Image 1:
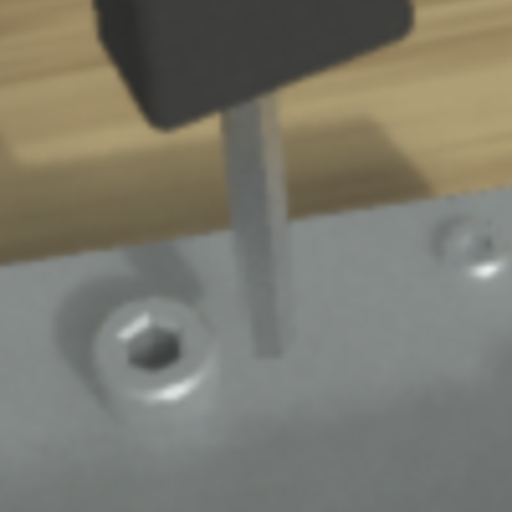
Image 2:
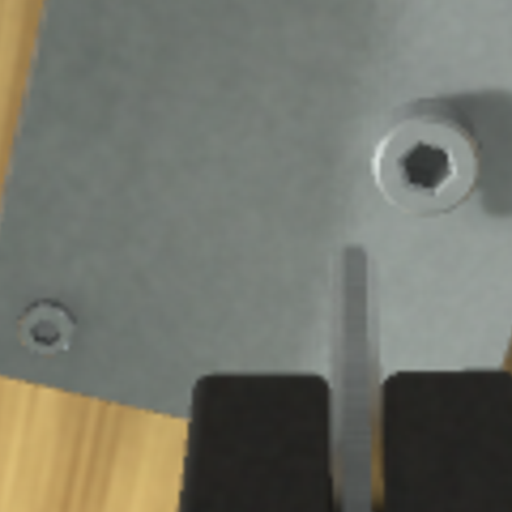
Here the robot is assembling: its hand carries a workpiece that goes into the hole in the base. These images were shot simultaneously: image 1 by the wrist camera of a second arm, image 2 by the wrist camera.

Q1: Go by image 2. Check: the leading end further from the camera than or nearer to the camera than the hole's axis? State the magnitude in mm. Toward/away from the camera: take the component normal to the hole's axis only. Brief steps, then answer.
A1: Image 2: leading end at (354, 261), hole at (427, 168)
Image 1: leading end at (269, 340), hole at (152, 344)
Let g be the gap along the axis, d the offset away from image 2's camera, and s the offset to the right in image 2
s ≈ -5.5 mm
In image 2 it looks 6.0 mm out along the axis: 0.37 g + 0.93 d + 0.04 s = 6.0
In image 1 it looks -0.7 mm out along the axis: 0.58 g + 0.27 d + 0.77 s = -0.7
Solving: g = 3.7 mm, d = 5.2 mm
Answer: 5.2 mm further

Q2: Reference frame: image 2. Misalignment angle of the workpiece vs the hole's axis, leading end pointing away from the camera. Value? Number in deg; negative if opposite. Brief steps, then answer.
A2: If it were straight, the workpiece would be seen about 24° from end-on
It's seen about 24° from end-on
Its rear end leans 24 - 24 = 0°
Answer: 0

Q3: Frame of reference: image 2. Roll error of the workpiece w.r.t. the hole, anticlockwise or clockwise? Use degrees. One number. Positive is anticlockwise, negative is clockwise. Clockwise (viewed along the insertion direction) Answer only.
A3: 16

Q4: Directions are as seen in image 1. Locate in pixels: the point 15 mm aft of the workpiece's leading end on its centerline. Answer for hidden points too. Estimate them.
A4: (255, 182)

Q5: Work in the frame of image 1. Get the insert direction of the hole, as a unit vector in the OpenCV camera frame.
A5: [0.00, 0.50, 0.87]

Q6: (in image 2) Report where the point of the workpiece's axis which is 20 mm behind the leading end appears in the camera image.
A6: (356, 391)

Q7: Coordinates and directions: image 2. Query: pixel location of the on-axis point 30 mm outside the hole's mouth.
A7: (445, 357)

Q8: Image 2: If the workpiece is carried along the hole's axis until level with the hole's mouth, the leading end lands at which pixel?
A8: (354, 241)

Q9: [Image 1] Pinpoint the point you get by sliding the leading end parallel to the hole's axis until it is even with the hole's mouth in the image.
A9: (273, 374)
